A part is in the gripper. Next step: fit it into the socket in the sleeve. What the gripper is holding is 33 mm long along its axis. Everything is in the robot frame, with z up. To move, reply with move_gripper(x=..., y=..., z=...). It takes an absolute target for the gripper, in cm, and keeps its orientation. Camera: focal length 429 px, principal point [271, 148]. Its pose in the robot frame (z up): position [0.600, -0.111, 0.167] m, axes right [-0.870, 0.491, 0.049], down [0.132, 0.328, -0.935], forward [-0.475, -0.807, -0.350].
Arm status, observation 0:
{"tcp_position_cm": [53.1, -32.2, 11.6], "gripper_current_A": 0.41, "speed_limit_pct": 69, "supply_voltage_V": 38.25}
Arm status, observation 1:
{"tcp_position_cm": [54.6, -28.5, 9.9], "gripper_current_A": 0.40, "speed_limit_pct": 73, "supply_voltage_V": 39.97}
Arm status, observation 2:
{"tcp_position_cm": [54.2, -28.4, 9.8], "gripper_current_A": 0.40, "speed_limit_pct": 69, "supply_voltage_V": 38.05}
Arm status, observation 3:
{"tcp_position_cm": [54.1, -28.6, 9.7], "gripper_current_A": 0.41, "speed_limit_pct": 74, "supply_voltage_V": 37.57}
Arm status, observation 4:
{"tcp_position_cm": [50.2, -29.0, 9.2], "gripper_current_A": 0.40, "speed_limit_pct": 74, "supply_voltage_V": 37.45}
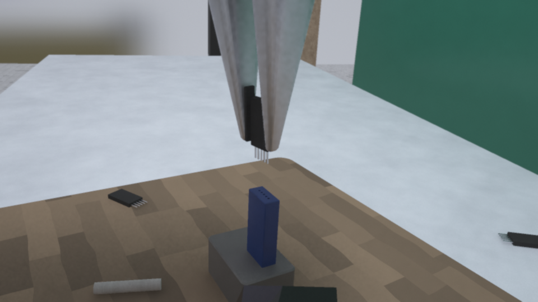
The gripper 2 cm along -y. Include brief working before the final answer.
Now at [50.2, -29.0, 9.2]
Move by [0.0, -2.0, 0.0]
x: 50.2 + 0.0 = 50.2
y: -29.0 - 2.0 = -31.0
z: 9.2 + 0.0 = 9.2
Final answer: move_gripper(x=50.2, y=-31.0, z=9.2)
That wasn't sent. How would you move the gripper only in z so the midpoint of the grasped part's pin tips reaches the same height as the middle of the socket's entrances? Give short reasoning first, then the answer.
Now at [50.2, -29.0, 9.2]
Move by [0.0, 0.0, -1.9]
x: 50.2 + 0.0 = 50.2
y: -29.0 + 0.0 = -29.0
z: 9.2 - 1.9 = 7.3
Final answer: move_gripper(x=50.2, y=-29.0, z=7.3)
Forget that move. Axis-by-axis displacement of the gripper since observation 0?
[-2.9, 3.2, -2.4]
